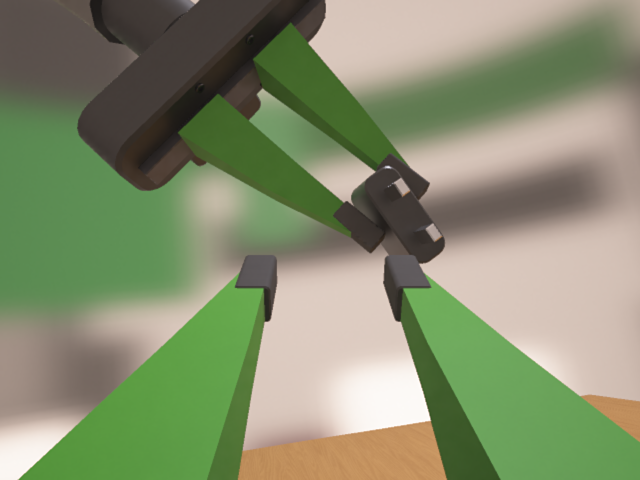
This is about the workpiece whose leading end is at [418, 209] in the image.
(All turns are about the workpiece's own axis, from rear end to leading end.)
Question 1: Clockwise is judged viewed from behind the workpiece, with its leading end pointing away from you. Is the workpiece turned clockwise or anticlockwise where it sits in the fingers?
anticlockwise

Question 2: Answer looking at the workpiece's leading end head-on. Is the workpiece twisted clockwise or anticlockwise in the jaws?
clockwise

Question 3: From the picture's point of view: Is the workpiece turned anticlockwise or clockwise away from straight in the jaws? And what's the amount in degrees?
clockwise, 12°

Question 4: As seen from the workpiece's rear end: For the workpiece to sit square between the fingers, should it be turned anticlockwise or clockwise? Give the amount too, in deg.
clockwise, 12°
